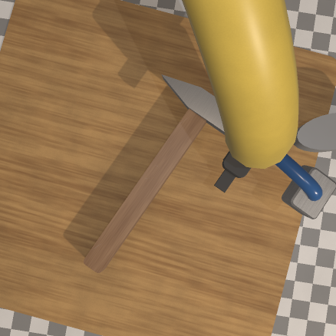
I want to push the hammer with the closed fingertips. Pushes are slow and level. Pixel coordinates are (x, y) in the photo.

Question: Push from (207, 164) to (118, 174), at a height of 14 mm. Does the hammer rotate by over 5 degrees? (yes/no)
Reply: yes

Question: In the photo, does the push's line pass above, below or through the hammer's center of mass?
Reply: Below it

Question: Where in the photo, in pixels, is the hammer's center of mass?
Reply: (199, 117)

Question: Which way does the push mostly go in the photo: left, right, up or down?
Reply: left
